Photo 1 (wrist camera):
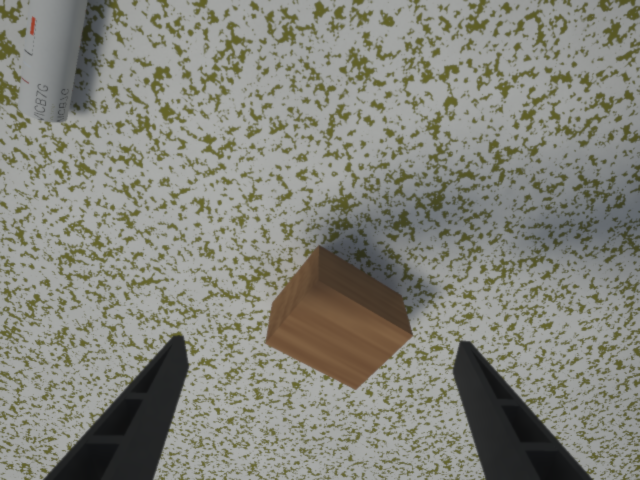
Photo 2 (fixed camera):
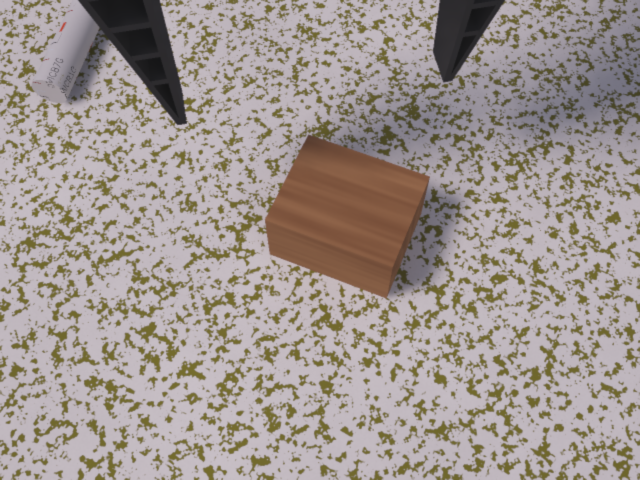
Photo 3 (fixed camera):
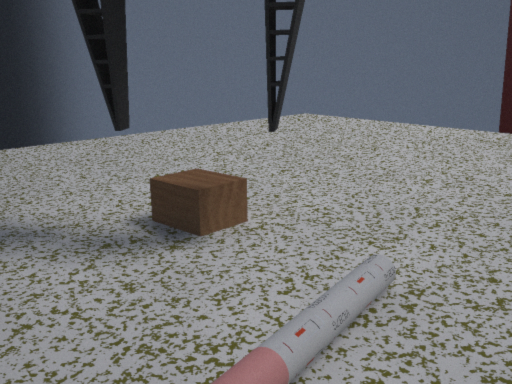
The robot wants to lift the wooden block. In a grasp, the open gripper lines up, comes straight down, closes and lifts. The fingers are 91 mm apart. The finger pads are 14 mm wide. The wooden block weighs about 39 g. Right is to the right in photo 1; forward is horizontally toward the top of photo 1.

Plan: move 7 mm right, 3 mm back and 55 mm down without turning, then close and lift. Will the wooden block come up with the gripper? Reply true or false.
false

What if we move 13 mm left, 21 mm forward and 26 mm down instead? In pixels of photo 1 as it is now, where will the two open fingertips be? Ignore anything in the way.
(162, 257) and (409, 262)
